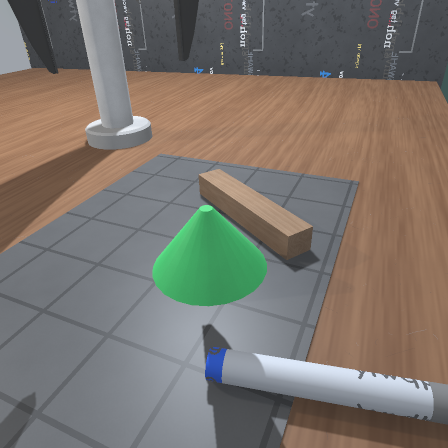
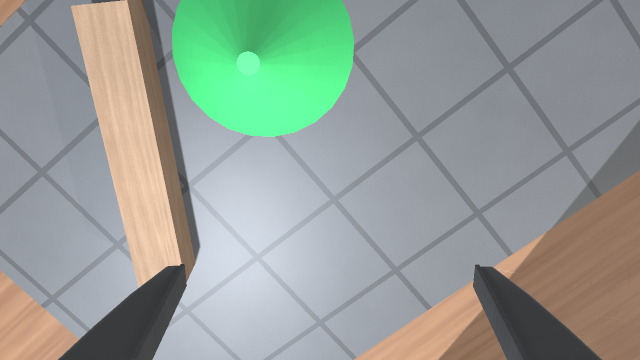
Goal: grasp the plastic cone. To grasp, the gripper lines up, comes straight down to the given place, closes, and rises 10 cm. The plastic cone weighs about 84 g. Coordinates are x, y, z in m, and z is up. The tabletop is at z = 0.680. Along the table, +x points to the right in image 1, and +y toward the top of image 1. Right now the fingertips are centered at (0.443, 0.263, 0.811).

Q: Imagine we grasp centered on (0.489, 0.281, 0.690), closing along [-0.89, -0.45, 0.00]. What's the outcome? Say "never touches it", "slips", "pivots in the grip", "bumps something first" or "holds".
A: bumps something first
